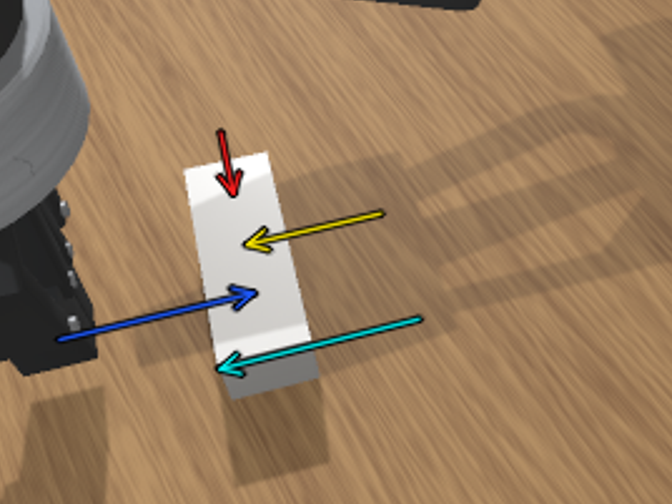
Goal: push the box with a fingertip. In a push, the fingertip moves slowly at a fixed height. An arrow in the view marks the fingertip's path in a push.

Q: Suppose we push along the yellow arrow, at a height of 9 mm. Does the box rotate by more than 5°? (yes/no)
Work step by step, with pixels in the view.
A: The push goes from (381, 213) to (247, 244).
In the view, it goes mostly left.
The center of mass is at (250, 270). Projected to the push's height, it's at (251, 274).
The push's line passes above the center of mass.
Pushing left, above the center of mass, turns it counterclockwise.
Answer: yes
